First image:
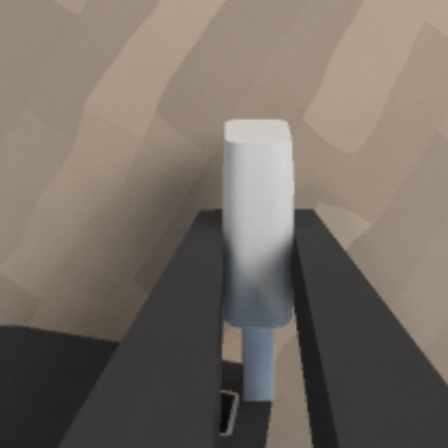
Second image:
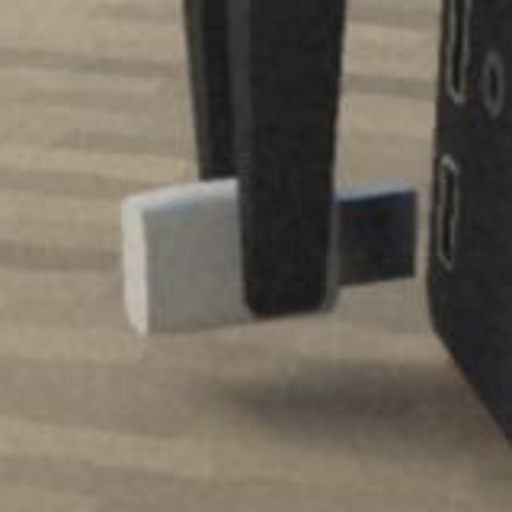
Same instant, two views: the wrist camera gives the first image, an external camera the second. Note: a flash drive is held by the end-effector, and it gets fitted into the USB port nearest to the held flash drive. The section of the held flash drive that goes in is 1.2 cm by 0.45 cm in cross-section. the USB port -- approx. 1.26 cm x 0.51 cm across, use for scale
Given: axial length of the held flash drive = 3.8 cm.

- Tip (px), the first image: [257, 384]
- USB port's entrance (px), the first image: [213, 410]
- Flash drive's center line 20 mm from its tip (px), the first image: [257, 253]
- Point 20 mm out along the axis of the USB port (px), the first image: [233, 280]
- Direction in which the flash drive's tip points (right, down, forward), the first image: [0.00, 0.97, 0.22]
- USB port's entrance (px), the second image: [448, 213]
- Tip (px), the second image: [410, 229]
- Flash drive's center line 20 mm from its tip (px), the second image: [267, 248]
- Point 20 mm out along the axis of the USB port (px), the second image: [295, 223]
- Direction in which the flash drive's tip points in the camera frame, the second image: [0.94, -0.16, 0.31]
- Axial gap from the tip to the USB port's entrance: 3.2 mm
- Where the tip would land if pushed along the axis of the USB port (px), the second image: [434, 227]
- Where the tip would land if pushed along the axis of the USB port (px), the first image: [254, 404]
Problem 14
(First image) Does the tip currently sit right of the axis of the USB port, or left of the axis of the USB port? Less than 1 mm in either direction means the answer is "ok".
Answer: Right
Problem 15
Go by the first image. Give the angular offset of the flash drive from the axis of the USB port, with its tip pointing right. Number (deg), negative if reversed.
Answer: 8
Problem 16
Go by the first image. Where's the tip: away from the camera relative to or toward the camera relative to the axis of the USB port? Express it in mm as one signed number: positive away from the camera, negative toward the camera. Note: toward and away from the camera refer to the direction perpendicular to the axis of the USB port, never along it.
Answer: 4.1
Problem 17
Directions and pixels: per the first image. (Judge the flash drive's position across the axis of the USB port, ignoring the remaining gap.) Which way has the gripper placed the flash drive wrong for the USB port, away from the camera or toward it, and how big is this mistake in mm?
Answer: Away from the camera, 4.1 mm.
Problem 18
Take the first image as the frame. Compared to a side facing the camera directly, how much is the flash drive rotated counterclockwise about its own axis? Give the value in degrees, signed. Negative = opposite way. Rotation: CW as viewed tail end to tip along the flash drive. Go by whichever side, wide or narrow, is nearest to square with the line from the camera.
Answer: 1
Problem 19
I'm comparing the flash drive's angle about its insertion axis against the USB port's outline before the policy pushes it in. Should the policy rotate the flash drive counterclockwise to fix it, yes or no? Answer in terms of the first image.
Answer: No.
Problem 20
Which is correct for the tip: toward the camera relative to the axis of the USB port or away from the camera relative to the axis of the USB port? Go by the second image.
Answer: Away
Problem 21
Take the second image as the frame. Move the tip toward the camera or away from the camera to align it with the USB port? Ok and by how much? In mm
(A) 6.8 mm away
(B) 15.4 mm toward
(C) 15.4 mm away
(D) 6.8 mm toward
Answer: D
